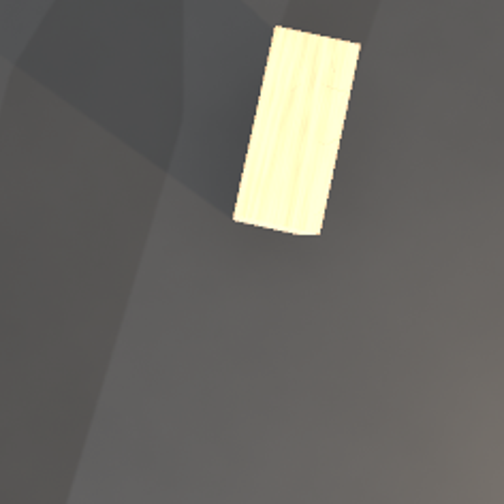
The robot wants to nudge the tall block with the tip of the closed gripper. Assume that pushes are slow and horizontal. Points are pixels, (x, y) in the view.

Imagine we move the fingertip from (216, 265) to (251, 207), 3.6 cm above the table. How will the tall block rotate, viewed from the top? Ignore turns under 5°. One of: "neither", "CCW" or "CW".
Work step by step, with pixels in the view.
In the view, it goes mostly up.
The center of mass is at (289, 142). Projected to the push's height, it's at (286, 146).
The push's line passes through the center of mass.
Pushing up, through the center of mass, slides it with almost no turn.
Answer: neither
